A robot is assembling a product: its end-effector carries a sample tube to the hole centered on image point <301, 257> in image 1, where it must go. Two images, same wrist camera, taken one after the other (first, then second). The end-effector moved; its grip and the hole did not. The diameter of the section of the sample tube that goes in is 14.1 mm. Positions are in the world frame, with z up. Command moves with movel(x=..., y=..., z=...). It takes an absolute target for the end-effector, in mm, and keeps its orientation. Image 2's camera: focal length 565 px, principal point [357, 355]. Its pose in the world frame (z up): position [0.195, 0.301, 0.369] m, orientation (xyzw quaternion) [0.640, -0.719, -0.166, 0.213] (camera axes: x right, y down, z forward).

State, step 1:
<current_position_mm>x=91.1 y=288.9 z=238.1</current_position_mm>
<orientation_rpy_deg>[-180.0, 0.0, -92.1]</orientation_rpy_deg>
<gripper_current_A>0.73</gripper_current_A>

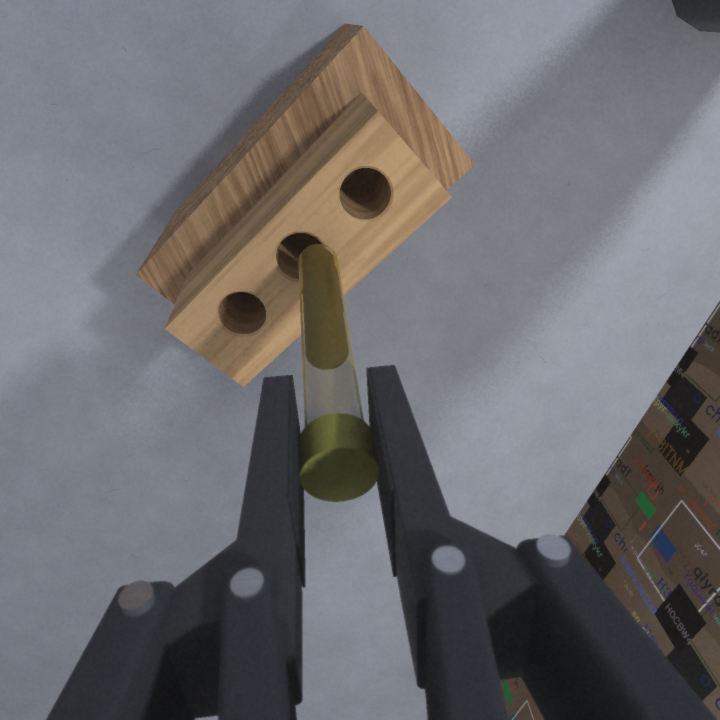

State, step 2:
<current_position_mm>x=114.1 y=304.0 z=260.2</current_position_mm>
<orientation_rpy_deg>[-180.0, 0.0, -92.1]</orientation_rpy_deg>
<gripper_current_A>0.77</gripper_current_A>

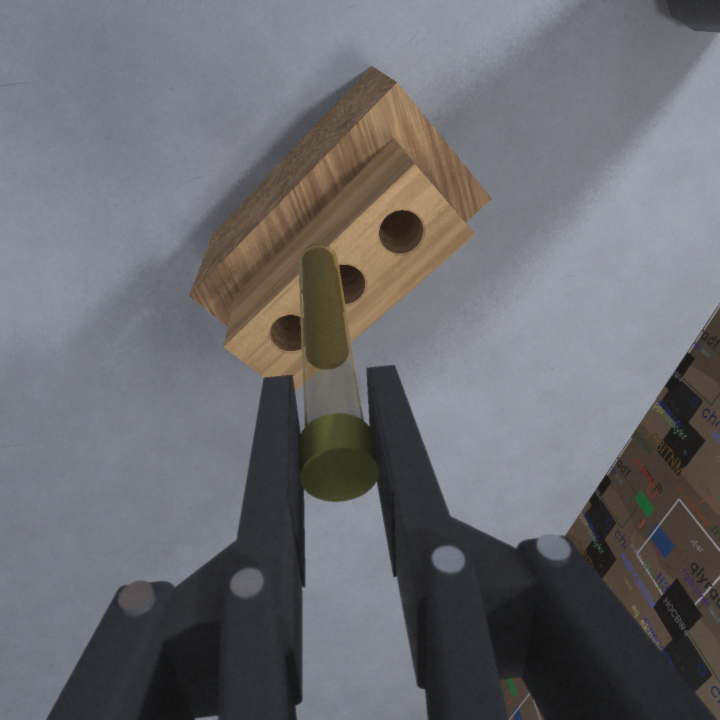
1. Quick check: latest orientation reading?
[-180.0, 0.0, -92.1]

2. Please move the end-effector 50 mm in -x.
movel(x=64.1, y=304.0, z=260.2)
